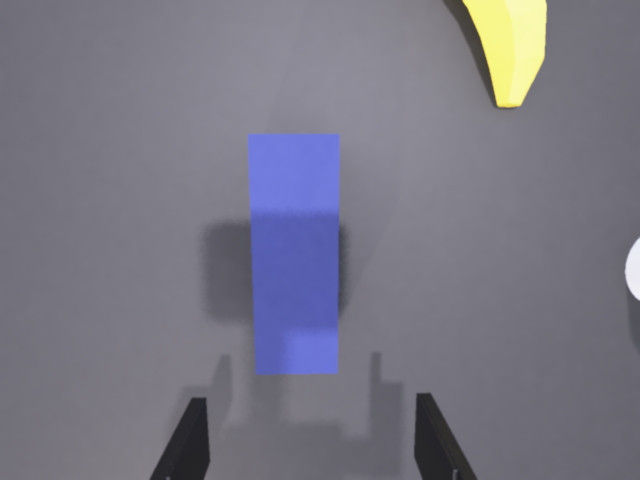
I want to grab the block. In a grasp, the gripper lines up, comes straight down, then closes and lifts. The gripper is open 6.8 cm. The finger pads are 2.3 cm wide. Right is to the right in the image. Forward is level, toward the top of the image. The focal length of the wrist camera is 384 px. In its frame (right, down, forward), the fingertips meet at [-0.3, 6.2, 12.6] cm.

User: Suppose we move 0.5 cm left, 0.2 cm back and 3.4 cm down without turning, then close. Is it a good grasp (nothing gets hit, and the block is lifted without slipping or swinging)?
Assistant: No.
